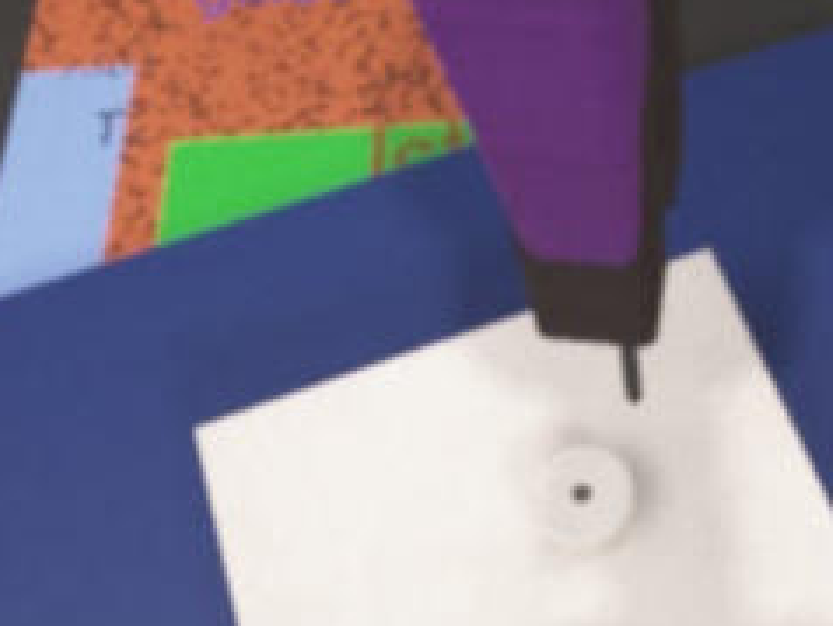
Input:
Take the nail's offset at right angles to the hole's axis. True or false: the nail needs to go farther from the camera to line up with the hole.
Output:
False
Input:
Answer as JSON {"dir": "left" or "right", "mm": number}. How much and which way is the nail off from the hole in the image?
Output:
{"dir": "right", "mm": 9}
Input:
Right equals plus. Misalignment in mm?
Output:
9 mm
